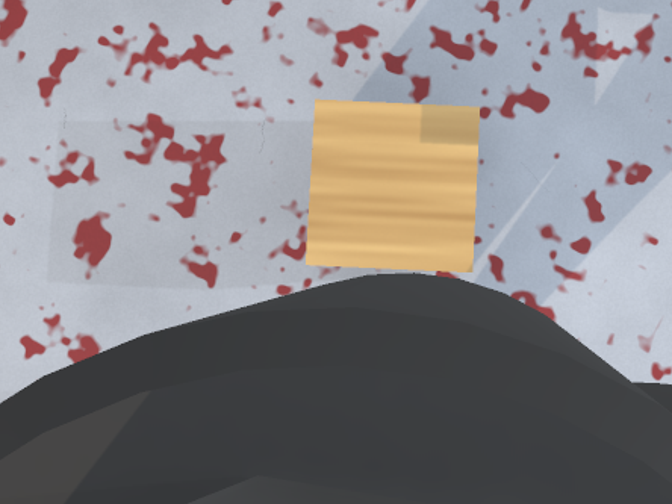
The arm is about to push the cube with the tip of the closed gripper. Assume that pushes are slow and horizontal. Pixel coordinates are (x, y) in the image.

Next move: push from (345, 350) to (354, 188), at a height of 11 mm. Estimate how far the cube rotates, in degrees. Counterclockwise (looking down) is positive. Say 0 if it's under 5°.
-32

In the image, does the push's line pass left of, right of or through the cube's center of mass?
Left of it

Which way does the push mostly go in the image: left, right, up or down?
up
